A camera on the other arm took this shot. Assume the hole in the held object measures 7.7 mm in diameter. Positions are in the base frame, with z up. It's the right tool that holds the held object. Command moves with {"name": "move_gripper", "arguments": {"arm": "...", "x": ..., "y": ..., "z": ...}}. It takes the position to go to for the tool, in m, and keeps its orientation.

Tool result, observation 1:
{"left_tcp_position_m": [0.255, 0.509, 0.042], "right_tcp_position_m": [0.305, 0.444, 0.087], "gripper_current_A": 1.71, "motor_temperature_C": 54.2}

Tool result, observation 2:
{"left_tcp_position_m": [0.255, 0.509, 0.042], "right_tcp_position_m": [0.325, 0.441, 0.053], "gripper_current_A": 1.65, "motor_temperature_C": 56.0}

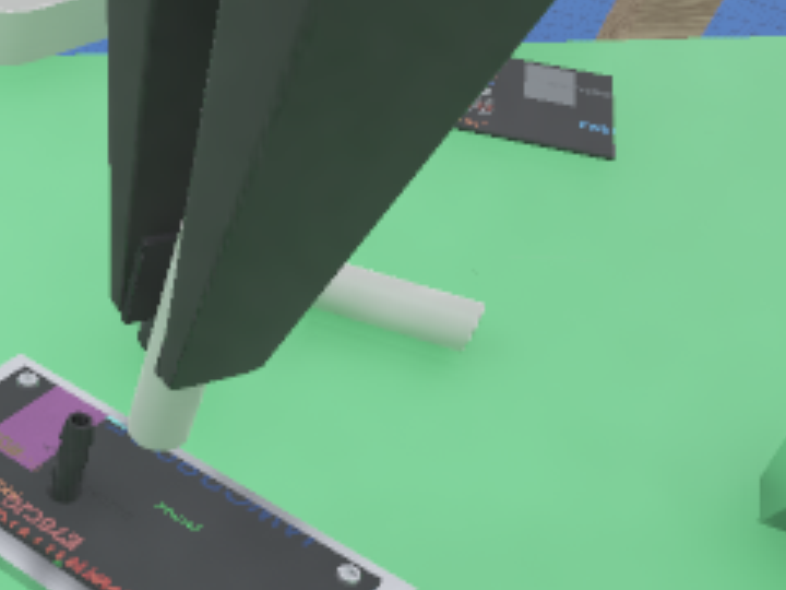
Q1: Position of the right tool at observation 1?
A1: [0.305, 0.444, 0.087]
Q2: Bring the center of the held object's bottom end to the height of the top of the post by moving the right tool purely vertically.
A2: {"name": "move_gripper", "arguments": {"arm": "right", "x": 0.325, "y": 0.441, "z": 0.050}}
